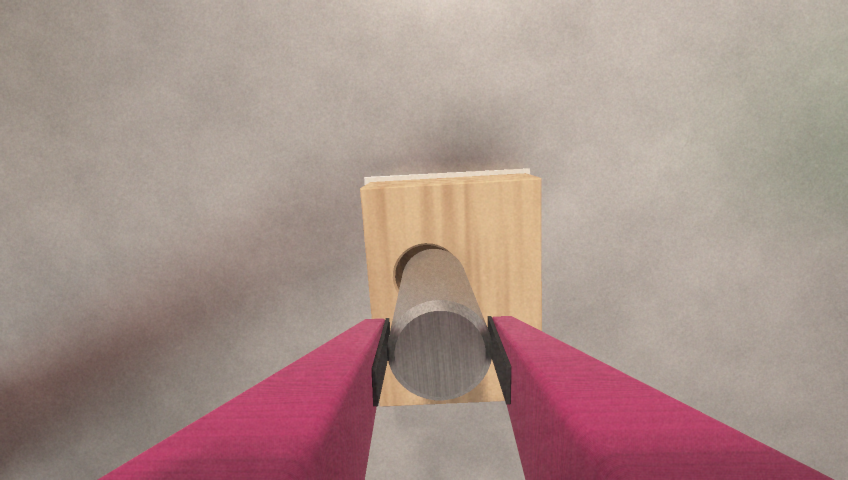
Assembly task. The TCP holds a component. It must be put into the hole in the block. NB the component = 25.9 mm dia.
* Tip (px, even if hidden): (433, 279)
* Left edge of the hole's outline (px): (395, 276)
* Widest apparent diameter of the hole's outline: 64 px
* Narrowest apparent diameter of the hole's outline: 61 px
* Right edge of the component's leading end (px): (460, 279)
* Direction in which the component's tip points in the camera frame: [0.00, -0.16, 0.99]
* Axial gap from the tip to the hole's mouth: 4.2 mm
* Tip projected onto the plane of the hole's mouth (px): (433, 276)

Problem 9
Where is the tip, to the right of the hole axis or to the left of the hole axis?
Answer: Right

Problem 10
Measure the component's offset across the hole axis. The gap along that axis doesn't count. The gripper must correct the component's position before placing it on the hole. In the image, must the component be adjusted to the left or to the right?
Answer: To the left

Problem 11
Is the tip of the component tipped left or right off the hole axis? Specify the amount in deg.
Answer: 1° left

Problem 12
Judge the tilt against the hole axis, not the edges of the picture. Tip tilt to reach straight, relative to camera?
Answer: 3° toward the camera.
